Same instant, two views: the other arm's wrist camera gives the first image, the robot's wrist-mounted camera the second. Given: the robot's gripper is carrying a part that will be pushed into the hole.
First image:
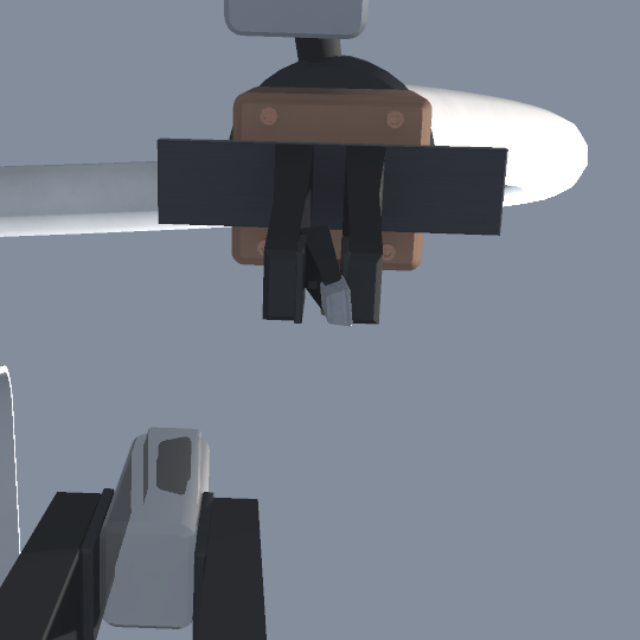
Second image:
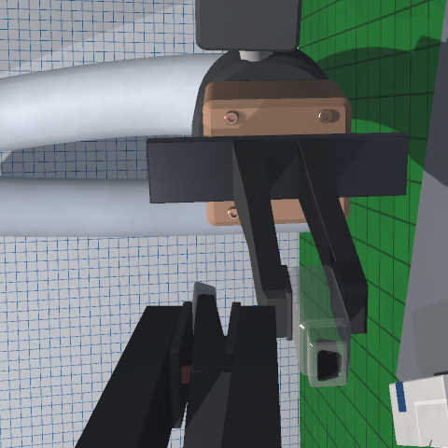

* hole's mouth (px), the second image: (329, 365)
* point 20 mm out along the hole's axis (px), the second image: (345, 430)
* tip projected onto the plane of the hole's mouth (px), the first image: (344, 326)
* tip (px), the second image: (203, 297)
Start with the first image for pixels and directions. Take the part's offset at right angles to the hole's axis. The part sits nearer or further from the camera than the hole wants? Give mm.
Nearer, 20 mm.
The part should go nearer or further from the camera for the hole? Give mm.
Further, 20 mm.
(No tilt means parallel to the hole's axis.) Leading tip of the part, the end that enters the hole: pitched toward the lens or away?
Away
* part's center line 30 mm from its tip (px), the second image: (207, 393)
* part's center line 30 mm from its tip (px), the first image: (318, 261)
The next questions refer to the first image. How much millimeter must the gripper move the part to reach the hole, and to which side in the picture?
23 mm to the left
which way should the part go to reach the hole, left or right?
left
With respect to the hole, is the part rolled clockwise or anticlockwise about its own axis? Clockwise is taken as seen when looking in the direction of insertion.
clockwise
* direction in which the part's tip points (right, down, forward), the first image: [0.03, 0.29, -0.96]
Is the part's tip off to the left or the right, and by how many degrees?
The right, 2.4°
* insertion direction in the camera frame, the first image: [-0.01, 0.26, -0.97]
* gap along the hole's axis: 10 mm
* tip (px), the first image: (339, 308)
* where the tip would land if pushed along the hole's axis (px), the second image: (205, 273)
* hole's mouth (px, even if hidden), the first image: (174, 459)
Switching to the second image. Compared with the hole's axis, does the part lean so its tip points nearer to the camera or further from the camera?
further
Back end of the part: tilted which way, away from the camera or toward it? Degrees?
Toward the camera, 1.9°
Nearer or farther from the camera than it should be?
nearer
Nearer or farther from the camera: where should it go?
farther
